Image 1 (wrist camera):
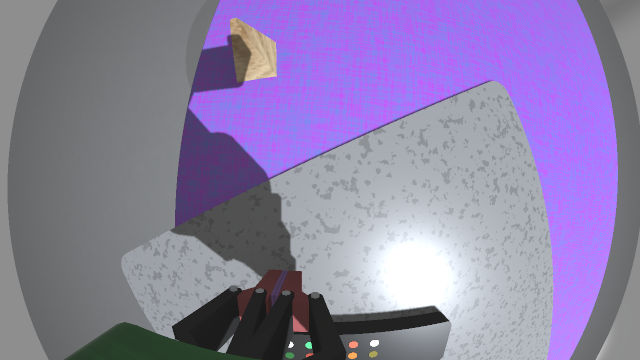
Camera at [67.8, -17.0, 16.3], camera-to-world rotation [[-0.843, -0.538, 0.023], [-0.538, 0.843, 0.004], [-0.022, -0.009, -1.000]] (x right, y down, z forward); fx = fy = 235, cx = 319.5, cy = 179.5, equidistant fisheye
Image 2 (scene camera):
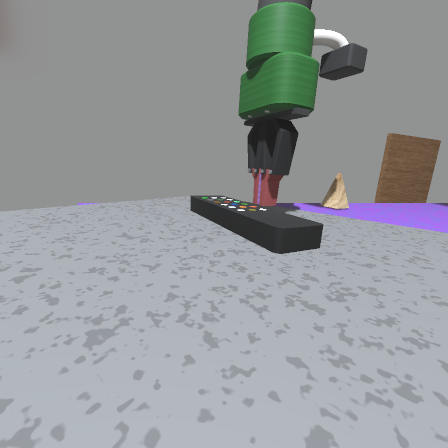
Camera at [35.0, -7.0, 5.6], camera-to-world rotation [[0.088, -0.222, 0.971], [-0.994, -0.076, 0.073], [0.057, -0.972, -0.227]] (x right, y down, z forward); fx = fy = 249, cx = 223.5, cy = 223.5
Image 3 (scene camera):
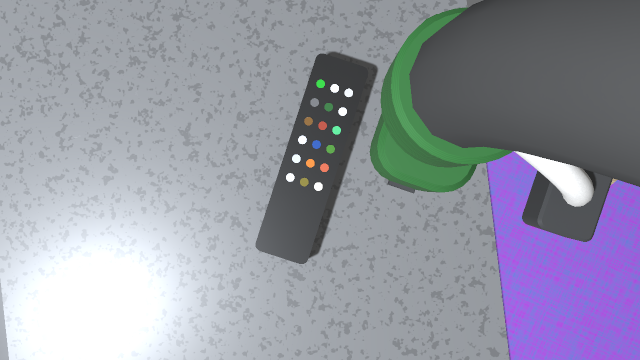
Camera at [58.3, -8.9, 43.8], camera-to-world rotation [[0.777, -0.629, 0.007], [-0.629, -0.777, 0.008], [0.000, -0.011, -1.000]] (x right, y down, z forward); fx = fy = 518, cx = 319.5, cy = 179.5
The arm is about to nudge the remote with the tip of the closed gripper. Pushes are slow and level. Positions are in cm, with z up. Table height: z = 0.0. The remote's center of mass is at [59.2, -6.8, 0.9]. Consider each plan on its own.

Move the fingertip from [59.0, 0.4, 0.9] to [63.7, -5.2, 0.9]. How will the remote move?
It slides, and turns clockwise by about 25° (seen from above).

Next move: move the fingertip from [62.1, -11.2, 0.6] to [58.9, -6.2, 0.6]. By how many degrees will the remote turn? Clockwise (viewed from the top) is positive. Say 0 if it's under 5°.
0

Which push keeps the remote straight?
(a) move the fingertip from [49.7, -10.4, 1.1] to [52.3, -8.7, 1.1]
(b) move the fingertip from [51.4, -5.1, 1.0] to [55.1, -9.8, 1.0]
(a)

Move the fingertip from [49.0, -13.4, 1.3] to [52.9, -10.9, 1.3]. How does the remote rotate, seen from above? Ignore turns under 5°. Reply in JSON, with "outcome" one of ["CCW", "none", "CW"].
{"outcome": "none"}

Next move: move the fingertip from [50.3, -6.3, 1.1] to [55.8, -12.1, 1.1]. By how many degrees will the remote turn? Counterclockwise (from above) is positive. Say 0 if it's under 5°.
32

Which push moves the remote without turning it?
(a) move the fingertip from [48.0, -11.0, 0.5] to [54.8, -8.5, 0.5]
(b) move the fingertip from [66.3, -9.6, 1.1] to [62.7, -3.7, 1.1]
(a)

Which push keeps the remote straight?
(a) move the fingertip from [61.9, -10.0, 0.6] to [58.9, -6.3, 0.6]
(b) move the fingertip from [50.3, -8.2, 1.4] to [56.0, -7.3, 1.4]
(a)

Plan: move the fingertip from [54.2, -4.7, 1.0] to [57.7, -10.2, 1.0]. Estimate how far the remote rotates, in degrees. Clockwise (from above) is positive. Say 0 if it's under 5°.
-33

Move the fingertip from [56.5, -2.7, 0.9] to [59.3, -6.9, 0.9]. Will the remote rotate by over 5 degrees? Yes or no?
No
